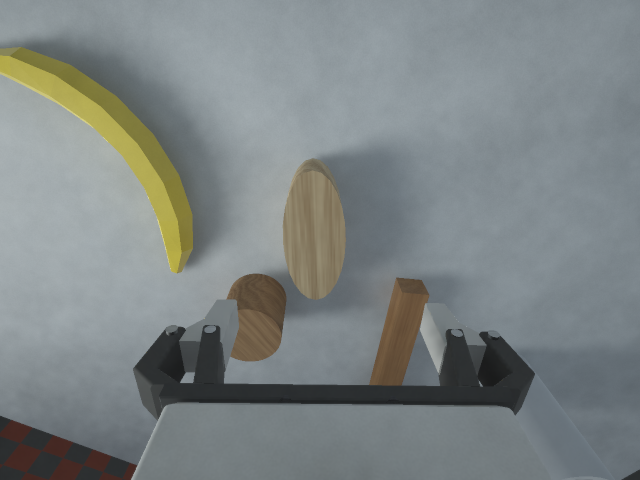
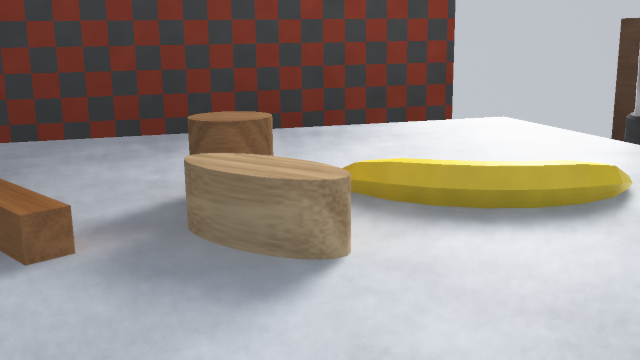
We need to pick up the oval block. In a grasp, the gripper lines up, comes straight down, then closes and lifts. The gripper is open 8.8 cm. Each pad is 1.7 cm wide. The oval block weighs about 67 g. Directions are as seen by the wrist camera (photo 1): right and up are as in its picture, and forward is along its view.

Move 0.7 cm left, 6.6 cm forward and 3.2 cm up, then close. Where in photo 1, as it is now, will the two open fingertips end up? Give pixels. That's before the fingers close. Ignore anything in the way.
(251, 244) and (383, 246)

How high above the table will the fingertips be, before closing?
3.9 cm

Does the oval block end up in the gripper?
No.
